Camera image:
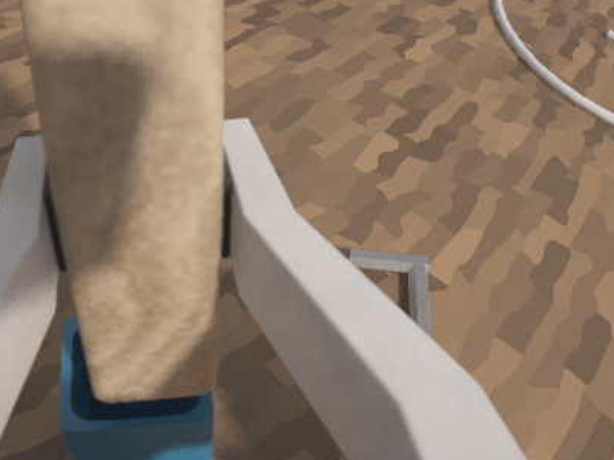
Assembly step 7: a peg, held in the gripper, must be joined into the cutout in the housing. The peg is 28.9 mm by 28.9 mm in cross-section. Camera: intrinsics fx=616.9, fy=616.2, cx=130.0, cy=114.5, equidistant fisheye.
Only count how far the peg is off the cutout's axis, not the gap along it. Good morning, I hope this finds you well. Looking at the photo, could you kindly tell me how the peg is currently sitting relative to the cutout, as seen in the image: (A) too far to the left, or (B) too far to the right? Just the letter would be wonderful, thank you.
B
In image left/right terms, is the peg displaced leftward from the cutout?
No
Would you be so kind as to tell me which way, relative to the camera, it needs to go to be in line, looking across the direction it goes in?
Away from the camera
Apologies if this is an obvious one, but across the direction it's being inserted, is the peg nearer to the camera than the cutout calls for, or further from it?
nearer
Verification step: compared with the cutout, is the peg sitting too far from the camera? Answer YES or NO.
NO
